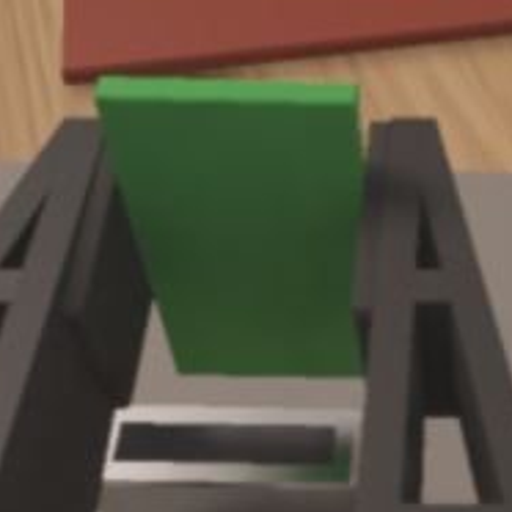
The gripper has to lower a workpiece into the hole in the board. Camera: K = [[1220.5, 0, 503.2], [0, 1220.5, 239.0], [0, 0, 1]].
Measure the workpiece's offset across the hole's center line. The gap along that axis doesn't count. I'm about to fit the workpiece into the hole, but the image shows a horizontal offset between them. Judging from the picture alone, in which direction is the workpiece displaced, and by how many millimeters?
Right, 6.6 mm.
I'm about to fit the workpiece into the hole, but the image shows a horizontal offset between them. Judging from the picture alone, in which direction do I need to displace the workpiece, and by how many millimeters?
Left, 6.6 mm.
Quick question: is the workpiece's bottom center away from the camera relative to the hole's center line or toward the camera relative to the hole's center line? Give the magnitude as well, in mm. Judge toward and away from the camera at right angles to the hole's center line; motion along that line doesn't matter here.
2.3 mm away
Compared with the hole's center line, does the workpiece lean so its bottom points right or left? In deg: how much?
0°
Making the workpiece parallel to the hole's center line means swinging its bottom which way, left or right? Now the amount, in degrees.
0°
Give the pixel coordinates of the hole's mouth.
[225, 443]
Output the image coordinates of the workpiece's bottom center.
[280, 368]
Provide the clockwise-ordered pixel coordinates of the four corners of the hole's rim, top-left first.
[120, 421], [336, 425], [332, 465], [110, 462]
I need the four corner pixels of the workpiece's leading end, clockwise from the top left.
[182, 356], [380, 359], [379, 380], [178, 376]
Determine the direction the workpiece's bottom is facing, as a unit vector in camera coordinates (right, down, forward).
[-0.03, 0.65, 0.76]
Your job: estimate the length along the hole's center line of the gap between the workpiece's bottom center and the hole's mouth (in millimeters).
6.5
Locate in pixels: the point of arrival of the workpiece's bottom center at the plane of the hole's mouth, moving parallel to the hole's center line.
[287, 405]
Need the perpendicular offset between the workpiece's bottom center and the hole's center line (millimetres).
7.0
